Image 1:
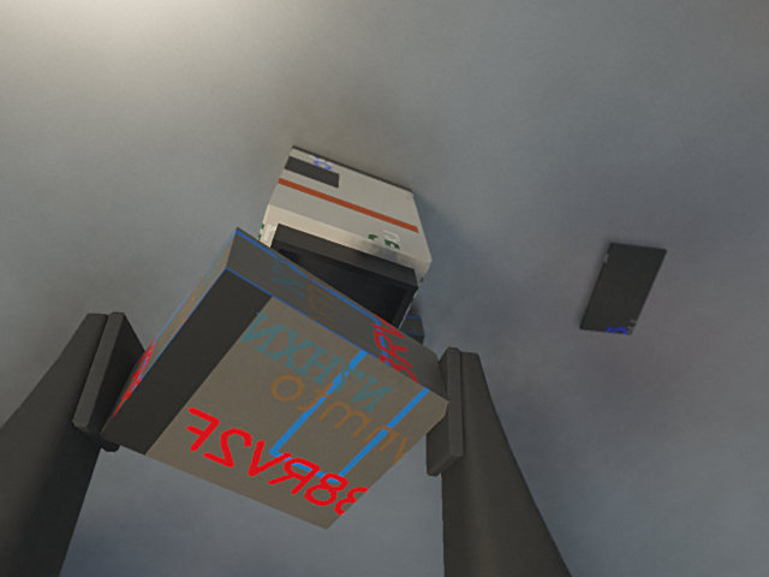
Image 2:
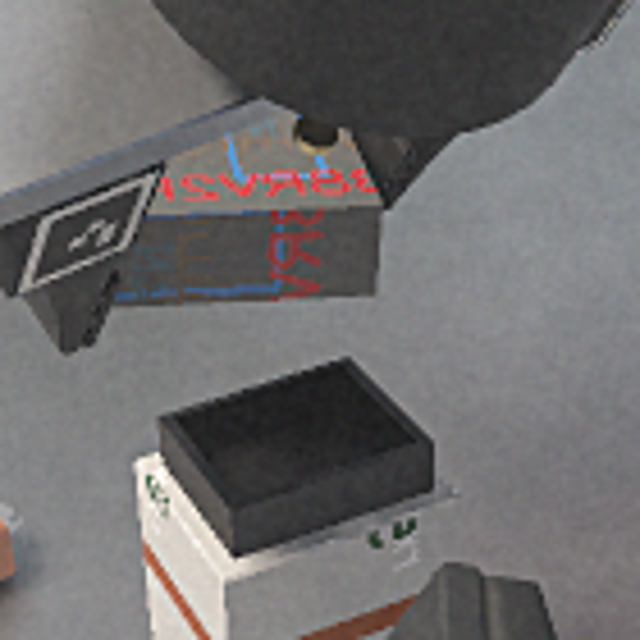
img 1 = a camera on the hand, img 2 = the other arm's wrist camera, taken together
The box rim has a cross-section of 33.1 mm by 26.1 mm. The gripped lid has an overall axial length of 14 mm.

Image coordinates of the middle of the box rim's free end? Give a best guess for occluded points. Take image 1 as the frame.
[328, 312]

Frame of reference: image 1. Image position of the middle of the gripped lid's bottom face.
[286, 363]

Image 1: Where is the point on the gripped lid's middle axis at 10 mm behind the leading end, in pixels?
[284, 403]

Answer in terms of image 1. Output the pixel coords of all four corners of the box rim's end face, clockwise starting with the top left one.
[272, 238], [418, 286], [375, 376], [240, 337]

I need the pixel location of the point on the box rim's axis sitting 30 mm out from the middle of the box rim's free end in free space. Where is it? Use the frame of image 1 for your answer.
[320, 400]

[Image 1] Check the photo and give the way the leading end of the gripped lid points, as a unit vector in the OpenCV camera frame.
[-0.13, -0.48, 0.87]

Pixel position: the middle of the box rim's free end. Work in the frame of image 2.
[293, 429]

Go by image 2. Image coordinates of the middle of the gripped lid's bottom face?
[217, 248]

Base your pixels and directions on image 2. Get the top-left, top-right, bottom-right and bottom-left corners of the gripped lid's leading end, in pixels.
[73, 204], [333, 193], [376, 297], [85, 310]

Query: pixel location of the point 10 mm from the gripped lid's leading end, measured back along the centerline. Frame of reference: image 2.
[218, 184]

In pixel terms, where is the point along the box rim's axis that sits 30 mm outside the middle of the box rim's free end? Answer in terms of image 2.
[287, 257]

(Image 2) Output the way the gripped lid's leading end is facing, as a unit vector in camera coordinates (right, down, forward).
[0.00, 0.85, 0.52]

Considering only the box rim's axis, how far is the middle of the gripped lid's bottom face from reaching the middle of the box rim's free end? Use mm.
31 mm

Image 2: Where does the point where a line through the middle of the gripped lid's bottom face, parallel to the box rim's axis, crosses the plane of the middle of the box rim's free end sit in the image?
[227, 423]

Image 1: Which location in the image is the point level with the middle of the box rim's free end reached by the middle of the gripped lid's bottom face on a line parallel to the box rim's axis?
[302, 279]

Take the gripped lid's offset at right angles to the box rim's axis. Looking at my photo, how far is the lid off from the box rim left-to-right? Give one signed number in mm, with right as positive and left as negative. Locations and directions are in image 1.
-7 mm

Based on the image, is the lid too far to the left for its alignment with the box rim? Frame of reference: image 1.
Yes

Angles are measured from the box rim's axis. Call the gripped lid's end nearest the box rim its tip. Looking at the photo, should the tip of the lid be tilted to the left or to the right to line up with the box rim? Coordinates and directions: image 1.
To the right.

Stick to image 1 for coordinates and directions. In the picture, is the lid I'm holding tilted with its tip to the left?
Yes

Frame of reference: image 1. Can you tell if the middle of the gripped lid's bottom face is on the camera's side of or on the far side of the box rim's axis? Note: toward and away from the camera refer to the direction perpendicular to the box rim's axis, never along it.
camera's side

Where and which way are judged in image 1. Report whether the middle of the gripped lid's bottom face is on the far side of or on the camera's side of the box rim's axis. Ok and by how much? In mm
8 mm to the camera's side

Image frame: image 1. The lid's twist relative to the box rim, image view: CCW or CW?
CW

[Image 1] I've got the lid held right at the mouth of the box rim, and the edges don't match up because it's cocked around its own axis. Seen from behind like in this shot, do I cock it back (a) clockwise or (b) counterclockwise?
b

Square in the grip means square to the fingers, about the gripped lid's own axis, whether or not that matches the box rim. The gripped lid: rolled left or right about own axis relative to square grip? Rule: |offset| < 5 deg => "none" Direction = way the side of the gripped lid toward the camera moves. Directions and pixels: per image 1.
right

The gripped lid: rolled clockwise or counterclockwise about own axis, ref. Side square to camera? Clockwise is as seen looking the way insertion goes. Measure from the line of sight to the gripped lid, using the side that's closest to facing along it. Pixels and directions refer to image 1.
clockwise

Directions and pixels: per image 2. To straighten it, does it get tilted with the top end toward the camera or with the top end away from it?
Top toward

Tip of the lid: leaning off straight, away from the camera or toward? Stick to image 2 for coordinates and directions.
Toward
